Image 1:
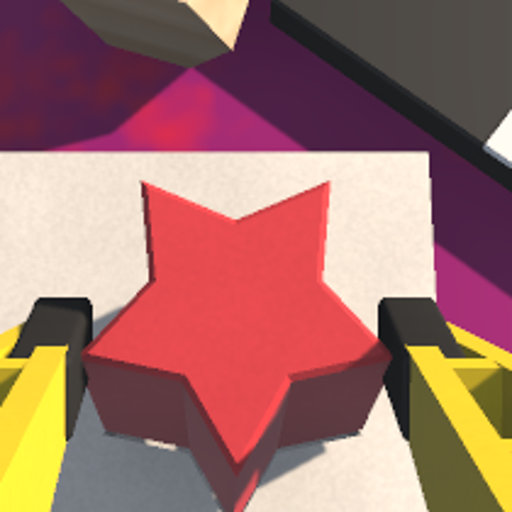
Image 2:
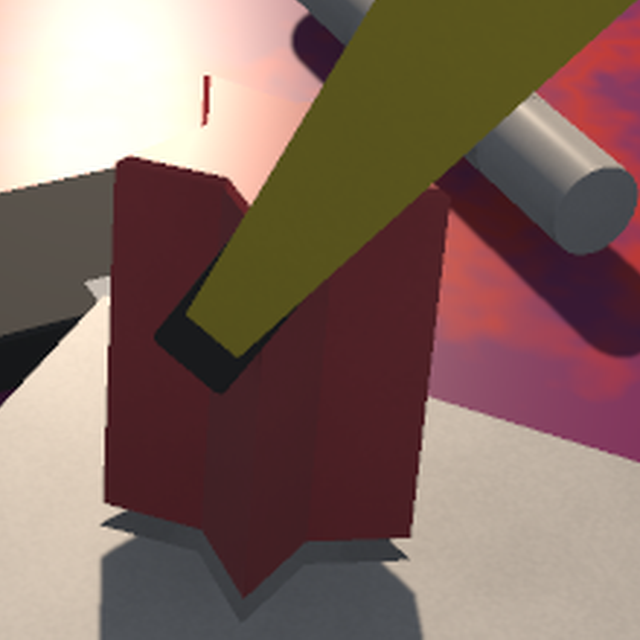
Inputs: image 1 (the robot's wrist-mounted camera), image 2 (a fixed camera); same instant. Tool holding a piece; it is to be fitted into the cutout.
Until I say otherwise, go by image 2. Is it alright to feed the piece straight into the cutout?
Yes. It's lined up and straight, so slide it straight in.
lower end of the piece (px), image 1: (233,389)
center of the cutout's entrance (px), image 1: (232,392)
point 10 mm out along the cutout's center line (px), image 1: (232,376)
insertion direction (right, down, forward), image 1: [0.00, 0.37, 0.93]
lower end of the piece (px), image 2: (261,492)
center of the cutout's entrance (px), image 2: (259,508)
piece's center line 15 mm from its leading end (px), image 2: (270,376)
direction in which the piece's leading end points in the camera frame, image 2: [-0.07, 0.90, 0.42]
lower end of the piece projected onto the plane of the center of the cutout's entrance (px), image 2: (259,508)
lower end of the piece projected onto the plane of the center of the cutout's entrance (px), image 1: (233,392)
